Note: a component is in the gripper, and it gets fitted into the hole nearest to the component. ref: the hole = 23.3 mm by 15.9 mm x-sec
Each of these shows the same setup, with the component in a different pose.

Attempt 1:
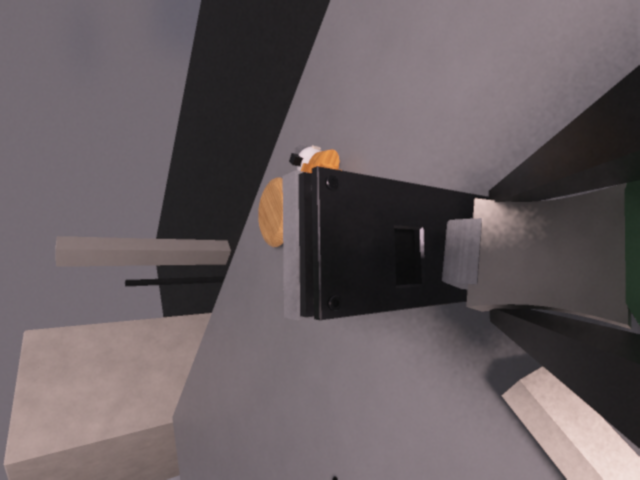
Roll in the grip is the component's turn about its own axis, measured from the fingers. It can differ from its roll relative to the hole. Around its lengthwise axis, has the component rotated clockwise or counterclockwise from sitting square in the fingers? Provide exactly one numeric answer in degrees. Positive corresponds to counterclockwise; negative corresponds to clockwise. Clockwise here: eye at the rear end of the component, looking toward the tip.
-12.6

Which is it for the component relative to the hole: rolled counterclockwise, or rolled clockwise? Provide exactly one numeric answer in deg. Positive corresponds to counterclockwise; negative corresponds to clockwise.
-12.6

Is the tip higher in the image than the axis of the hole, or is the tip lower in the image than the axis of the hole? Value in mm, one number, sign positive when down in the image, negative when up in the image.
0.2

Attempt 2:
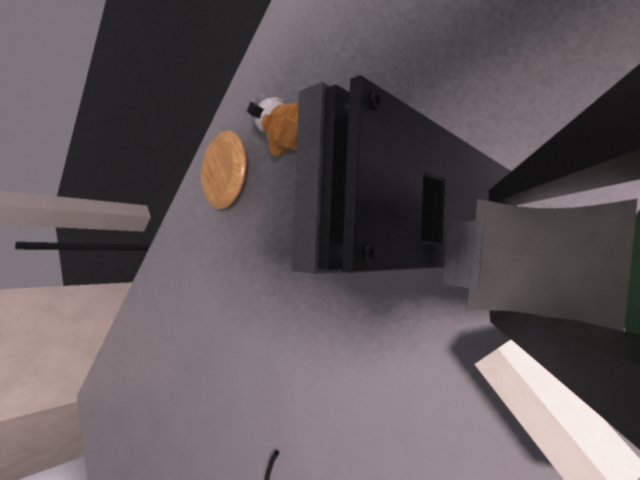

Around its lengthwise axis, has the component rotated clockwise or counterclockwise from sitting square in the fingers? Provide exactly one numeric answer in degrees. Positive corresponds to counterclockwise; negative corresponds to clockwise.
0.1

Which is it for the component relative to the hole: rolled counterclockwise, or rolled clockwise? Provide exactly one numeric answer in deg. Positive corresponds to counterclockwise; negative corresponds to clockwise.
0.0

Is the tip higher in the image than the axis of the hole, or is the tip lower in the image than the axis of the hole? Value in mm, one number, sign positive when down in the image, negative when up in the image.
15.8

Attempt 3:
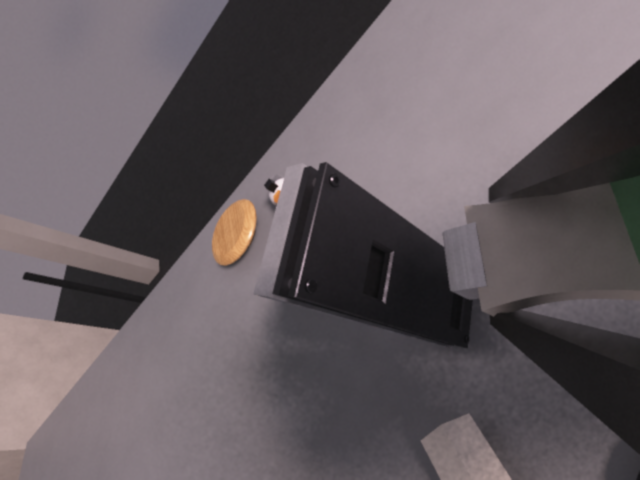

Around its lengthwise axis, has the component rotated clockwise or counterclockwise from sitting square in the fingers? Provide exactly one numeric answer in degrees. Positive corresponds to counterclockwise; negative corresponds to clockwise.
-16.1

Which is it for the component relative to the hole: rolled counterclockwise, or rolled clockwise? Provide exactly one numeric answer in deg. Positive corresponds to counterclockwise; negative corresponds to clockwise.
1.4

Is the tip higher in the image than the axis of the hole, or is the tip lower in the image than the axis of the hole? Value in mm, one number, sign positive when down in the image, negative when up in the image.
-3.7

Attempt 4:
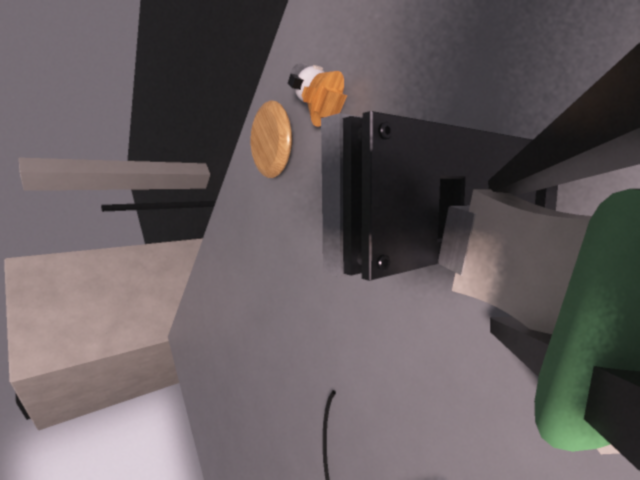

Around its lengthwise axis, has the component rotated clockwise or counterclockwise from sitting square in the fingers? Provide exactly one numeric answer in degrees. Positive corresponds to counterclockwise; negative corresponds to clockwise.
5.2

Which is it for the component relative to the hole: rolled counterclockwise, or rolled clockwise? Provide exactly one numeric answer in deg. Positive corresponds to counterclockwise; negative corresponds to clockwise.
0.4

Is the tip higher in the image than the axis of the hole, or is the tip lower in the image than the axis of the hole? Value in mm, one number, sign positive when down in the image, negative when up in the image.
9.8

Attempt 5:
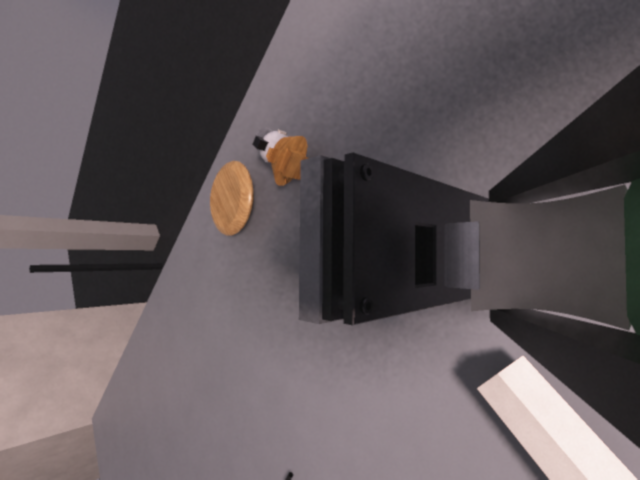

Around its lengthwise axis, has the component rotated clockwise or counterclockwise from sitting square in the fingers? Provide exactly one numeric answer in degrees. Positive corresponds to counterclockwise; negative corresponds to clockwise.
0.0

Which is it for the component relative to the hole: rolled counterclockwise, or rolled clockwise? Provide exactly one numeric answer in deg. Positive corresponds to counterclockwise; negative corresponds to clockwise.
0.0

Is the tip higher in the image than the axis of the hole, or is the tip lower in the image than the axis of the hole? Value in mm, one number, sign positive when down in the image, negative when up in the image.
0.0

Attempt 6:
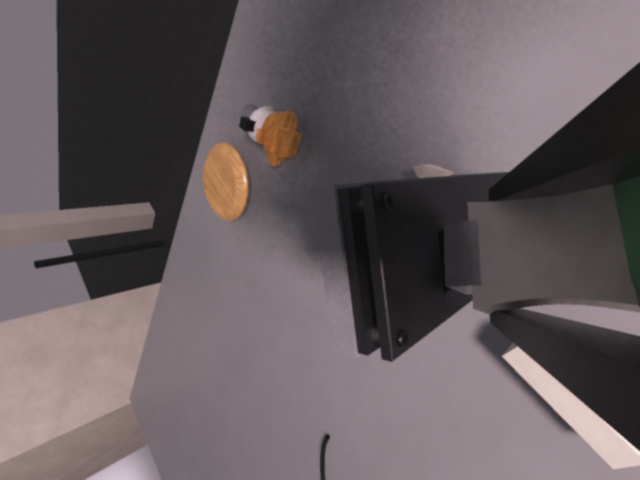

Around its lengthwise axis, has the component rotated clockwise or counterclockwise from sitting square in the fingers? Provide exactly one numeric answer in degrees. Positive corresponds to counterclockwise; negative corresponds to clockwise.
-14.2

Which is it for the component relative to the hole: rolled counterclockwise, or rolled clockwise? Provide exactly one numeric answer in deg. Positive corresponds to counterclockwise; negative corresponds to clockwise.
-25.7

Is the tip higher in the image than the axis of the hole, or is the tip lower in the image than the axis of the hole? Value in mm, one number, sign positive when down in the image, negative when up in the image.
0.4

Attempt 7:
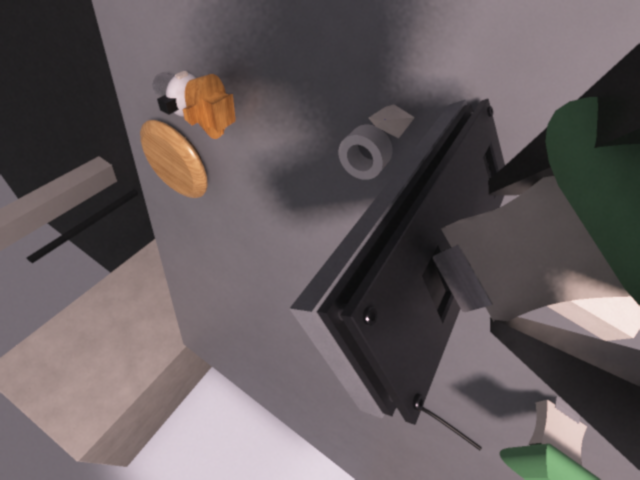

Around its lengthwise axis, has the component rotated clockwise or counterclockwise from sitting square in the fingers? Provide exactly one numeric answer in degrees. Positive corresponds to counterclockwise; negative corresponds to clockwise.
18.4

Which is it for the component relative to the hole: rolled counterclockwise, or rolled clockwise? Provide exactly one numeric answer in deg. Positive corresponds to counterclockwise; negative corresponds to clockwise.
-24.8

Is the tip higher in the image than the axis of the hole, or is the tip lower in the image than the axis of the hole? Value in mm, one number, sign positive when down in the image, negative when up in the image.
-2.9

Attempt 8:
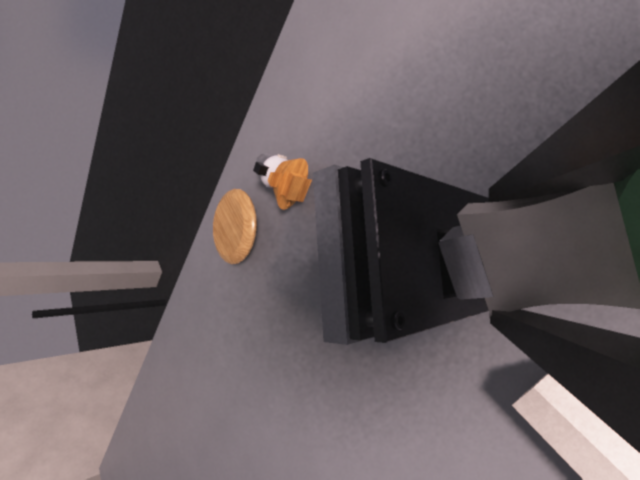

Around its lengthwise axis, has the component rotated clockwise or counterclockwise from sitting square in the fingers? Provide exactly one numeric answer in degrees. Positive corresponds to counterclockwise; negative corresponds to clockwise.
22.3

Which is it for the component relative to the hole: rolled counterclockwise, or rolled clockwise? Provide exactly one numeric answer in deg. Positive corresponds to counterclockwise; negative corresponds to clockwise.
22.6

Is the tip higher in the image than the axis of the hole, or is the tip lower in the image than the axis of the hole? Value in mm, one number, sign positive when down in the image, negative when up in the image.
-0.1
